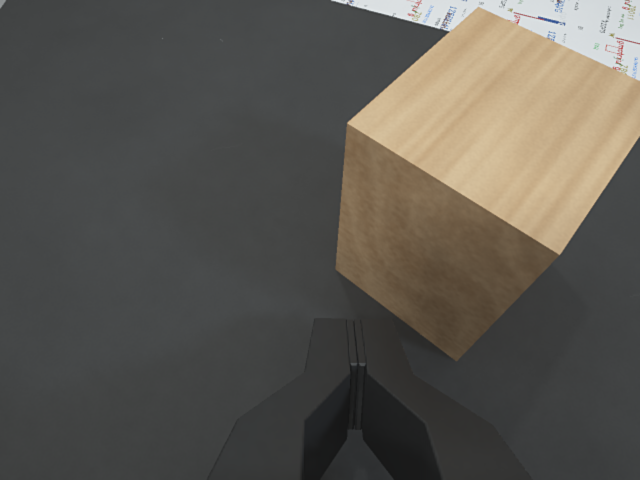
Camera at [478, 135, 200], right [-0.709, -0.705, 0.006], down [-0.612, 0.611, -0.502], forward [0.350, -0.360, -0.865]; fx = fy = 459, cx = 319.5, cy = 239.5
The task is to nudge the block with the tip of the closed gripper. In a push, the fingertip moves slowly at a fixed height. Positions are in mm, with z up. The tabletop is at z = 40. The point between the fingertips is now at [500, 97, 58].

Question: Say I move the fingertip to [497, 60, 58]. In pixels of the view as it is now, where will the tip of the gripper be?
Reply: [432, 280]

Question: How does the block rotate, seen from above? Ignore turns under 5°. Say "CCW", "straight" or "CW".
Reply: CCW
